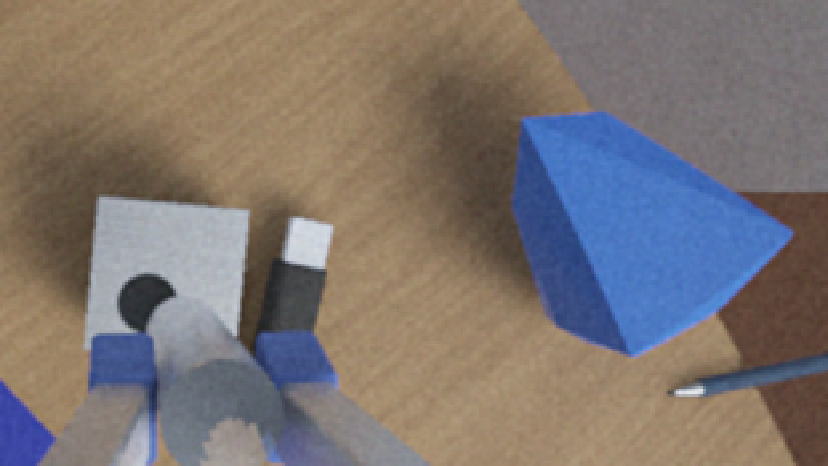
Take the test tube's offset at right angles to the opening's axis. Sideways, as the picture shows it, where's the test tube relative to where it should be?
Too far right

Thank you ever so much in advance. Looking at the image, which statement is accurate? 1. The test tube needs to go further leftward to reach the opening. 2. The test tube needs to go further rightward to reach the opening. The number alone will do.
1

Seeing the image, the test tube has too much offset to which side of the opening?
The right
